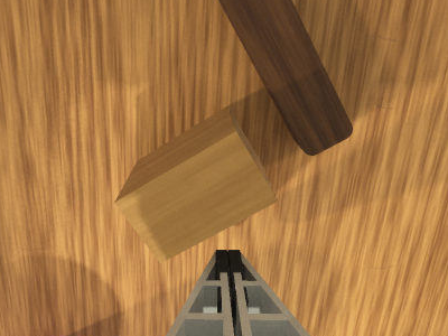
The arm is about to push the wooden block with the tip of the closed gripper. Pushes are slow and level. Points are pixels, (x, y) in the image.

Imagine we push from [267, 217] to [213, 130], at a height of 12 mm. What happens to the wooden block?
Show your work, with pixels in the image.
In the image, it goes mostly up.
The center of mass is at [197, 177]. Projected to the push's height, it's at [197, 167].
The push's line passes right of the center of mass.
Pushing up, right of the center of mass, turns it counterclockwise.
Answer: It slides, and turns counterclockwise by about 60° (seen from above).
